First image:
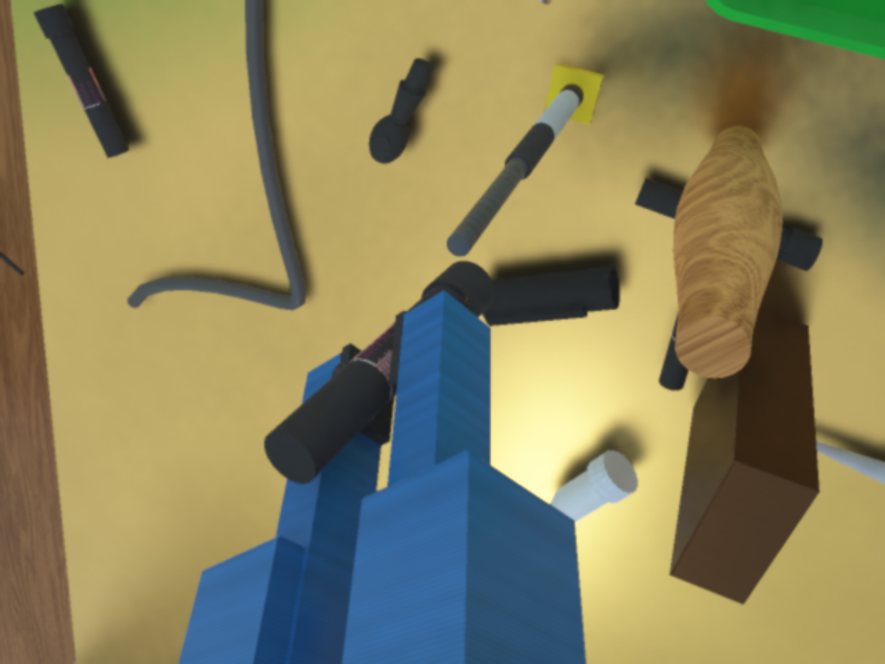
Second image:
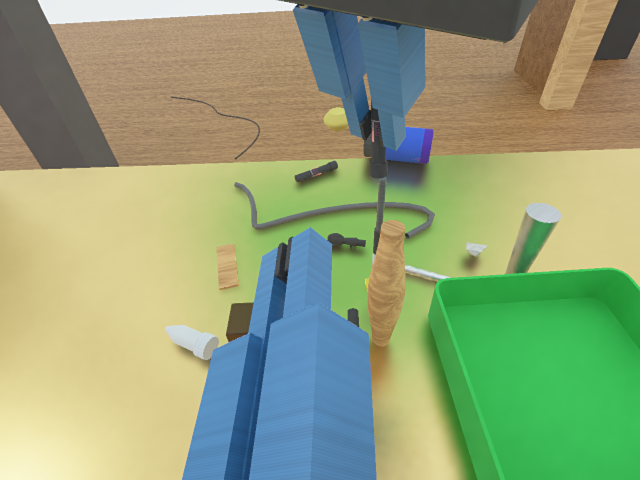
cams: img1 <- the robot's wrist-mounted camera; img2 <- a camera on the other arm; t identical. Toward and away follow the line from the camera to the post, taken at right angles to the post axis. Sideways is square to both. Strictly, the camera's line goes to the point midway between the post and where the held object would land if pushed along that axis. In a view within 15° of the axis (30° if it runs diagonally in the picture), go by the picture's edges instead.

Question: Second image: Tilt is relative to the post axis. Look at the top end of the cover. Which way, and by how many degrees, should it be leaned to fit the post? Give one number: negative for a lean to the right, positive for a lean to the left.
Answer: -3°

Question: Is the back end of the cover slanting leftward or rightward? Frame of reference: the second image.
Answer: It slants leftward.

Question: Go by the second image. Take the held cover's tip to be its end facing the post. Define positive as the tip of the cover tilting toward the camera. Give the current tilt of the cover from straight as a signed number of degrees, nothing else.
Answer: 8

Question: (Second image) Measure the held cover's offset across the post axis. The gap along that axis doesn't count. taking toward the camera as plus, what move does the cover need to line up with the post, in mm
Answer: -6.6 mm

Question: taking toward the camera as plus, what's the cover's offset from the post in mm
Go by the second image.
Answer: +6.6 mm

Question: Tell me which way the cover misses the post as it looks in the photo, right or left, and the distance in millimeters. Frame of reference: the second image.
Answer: Left, 3.2 millimeters
